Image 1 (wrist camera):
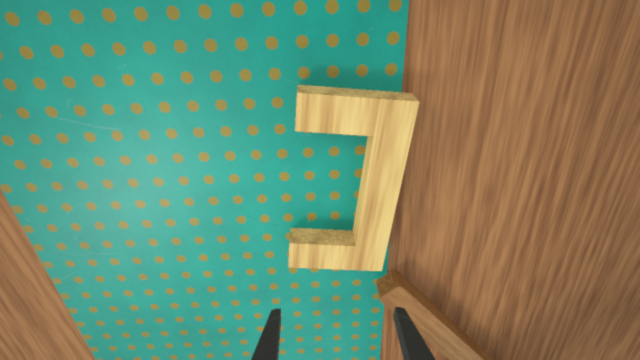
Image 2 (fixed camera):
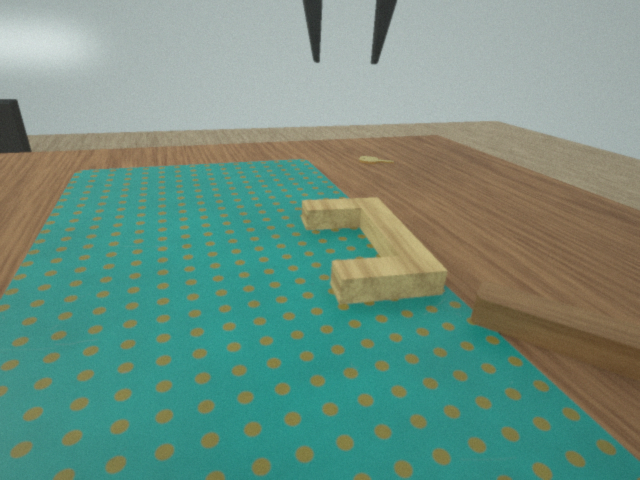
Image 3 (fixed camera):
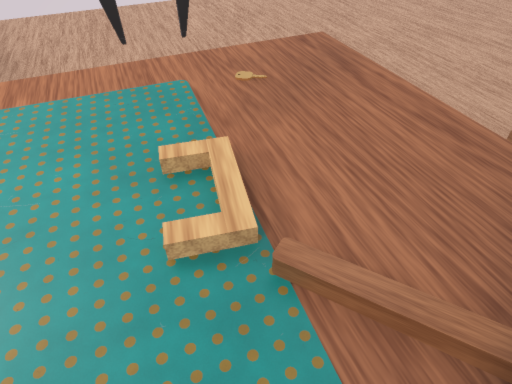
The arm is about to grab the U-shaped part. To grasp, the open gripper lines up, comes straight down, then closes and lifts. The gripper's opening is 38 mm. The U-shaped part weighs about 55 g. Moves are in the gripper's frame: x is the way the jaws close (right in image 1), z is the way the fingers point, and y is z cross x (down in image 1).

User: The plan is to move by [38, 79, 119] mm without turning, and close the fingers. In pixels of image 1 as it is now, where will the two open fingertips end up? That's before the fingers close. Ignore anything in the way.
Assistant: [346, 254] and [397, 254]

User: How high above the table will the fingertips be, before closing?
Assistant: 13 mm

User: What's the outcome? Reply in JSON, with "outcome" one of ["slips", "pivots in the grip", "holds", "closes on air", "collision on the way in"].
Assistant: {"outcome": "collision on the way in"}

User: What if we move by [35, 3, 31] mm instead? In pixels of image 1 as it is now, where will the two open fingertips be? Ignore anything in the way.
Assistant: [371, 256] and [460, 255]

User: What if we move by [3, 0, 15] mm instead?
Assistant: [291, 279] and [392, 278]

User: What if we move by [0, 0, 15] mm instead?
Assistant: [283, 280] and [385, 279]

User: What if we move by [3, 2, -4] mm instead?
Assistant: [288, 328] and [404, 326]

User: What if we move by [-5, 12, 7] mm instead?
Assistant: [270, 320] and [373, 318]

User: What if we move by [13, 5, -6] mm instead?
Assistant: [321, 337] and [436, 335]

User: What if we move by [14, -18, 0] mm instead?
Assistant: [324, 271] and [446, 270]
